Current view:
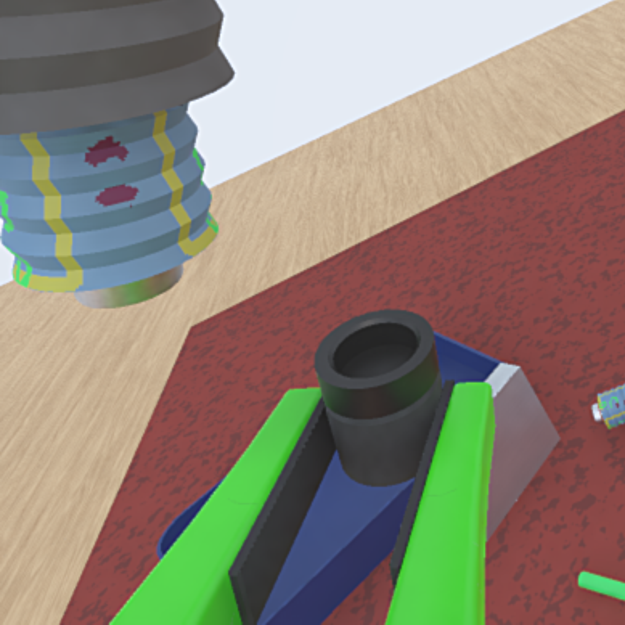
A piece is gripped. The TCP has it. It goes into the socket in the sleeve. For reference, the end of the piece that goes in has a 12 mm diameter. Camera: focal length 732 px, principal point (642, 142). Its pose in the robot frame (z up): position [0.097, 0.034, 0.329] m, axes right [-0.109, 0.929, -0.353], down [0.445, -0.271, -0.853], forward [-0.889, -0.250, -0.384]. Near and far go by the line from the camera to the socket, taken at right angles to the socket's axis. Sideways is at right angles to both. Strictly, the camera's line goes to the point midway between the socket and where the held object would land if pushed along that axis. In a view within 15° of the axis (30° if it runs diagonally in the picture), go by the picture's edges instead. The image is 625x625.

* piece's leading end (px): (131, 284)
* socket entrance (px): (375, 346)
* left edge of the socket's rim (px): (333, 362)
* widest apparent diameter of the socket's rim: 87 px
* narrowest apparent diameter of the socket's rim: 51 px
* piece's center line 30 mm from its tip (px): (72, 62)
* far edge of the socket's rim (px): (364, 323)
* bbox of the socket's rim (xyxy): [332, 319, 416, 375]
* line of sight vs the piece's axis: 64°
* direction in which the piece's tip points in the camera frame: [-0.02, 0.93, 0.36]
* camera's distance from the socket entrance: 13.6 cm
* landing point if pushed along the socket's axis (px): (189, 430)

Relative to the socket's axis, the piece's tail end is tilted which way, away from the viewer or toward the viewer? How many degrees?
away, 4°

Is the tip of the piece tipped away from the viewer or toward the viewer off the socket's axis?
toward

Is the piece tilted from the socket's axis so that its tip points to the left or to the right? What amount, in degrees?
left, 4°

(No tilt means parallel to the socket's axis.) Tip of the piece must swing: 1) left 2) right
2

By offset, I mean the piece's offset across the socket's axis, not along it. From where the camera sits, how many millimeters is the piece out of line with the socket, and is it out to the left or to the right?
27.9 mm, to the left

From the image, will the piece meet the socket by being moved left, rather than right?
No

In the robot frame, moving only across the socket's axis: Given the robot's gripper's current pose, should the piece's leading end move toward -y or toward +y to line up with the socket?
+y

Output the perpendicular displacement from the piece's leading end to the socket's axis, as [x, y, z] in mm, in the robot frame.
[-20.1, 18.3, -6.8]

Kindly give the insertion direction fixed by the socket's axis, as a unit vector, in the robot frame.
[0.00, -0.35, -0.94]

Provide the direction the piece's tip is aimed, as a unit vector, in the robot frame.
[0.10, -0.36, -0.93]

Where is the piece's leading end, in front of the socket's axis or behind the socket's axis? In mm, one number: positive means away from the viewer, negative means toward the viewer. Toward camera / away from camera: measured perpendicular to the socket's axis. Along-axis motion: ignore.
-3.1
